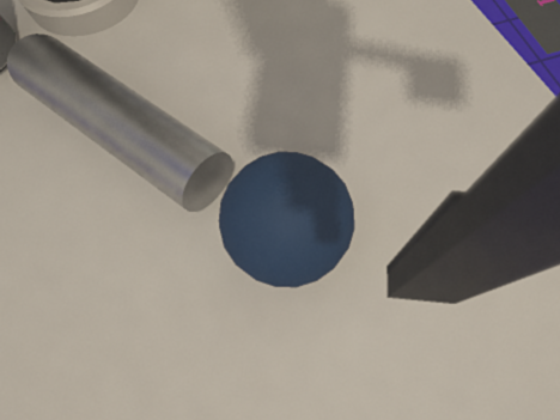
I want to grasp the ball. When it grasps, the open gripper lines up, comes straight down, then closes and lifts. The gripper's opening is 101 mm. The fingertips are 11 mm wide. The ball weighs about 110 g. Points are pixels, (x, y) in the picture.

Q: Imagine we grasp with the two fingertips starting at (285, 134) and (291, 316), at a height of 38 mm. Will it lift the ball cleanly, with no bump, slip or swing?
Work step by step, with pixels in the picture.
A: Way in: clear.
The fingers overlap it by 32 mm from their tips.
Width at the pads: 69 mm
Once gripped, the pads press on it about 10° from head-on.
Weight: about 110 g
Center of mass: (287, 219), 1 mm horizontally from the middle of where it's gripped
The pads can hold that.
Answer: Yes
